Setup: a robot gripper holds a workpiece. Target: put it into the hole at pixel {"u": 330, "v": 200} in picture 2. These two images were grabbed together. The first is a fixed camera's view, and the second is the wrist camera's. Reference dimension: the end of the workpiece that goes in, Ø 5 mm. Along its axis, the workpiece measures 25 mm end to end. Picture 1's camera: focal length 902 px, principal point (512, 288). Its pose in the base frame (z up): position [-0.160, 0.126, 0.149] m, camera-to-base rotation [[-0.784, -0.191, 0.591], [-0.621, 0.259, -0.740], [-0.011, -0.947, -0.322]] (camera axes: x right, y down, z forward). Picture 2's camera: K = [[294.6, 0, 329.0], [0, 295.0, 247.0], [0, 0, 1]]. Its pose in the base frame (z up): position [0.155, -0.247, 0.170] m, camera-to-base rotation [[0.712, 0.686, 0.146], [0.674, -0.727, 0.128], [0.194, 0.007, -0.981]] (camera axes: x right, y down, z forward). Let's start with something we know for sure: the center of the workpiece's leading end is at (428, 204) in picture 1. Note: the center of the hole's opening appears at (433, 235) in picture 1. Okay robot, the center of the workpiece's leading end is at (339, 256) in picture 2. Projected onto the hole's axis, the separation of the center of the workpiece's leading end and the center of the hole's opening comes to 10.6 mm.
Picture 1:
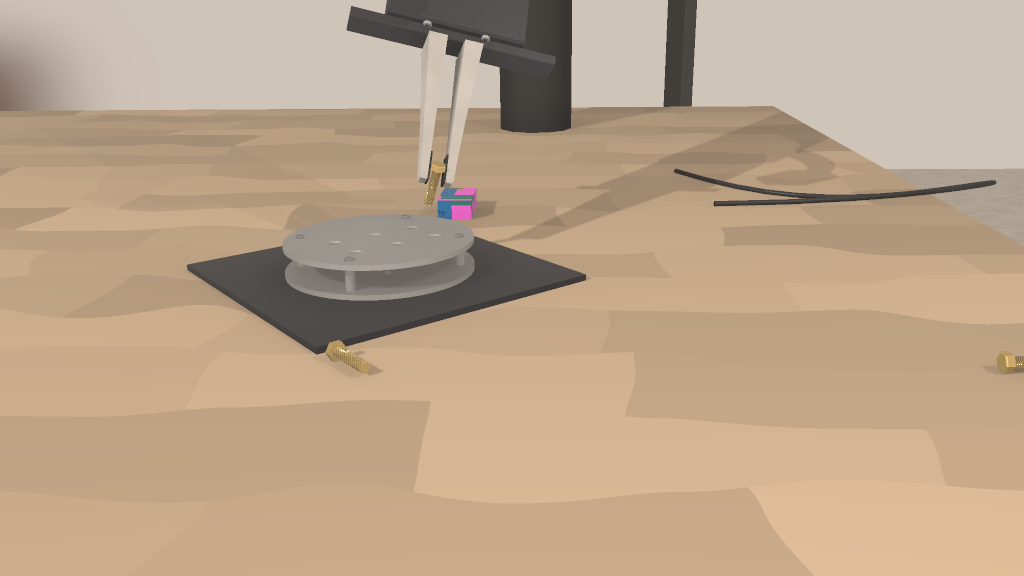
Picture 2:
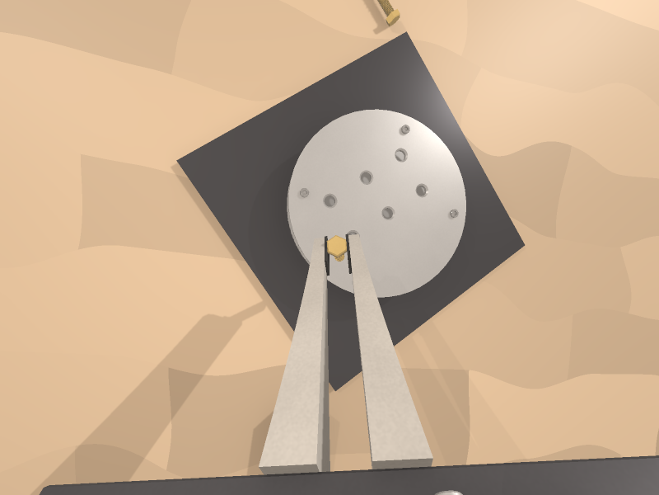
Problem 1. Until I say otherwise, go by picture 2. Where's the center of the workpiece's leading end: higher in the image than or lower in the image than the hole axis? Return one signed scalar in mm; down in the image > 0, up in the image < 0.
28.3
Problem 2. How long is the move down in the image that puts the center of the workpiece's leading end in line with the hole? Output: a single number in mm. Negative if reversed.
-28.3
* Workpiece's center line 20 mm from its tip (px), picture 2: (337, 248)
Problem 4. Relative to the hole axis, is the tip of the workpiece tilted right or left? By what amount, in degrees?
Right, 15 deg
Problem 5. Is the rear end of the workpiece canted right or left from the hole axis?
Left
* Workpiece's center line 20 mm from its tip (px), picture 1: (436, 172)
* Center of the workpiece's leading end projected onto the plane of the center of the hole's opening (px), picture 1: (429, 222)
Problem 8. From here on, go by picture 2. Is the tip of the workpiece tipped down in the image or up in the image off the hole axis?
Down
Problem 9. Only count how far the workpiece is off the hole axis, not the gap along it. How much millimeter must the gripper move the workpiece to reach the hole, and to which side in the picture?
2.5 mm to the left
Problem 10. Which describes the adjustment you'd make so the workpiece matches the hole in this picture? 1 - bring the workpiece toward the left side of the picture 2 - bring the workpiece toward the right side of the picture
1
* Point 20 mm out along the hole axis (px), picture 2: (338, 194)
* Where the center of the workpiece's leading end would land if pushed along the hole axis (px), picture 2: (334, 255)
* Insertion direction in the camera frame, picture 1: [0.01, 0.95, 0.32]
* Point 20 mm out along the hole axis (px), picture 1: (432, 198)
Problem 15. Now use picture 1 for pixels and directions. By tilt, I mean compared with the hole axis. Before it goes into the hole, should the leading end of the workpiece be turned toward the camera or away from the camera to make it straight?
toward
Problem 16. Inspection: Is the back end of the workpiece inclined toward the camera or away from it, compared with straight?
The back end is inclined 13° toward the camera.
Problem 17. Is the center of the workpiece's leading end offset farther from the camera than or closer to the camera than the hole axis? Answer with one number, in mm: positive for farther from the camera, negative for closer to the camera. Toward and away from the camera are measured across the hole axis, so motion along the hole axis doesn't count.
28.3
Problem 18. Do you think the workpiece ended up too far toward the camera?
No
